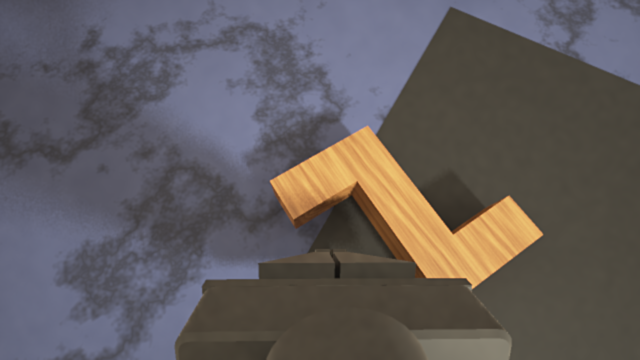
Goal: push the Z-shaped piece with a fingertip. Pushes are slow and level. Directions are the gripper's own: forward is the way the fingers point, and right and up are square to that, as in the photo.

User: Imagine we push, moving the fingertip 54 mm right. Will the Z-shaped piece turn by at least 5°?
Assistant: Yes
